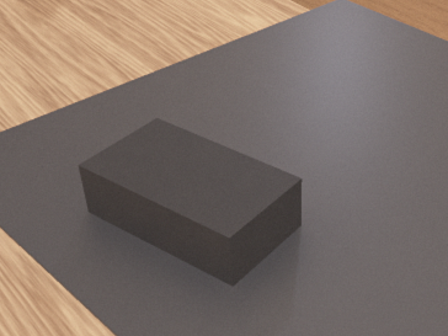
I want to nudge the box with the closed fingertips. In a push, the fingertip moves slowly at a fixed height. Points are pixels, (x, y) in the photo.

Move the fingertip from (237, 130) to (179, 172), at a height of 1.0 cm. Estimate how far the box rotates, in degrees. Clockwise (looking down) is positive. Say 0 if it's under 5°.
-12
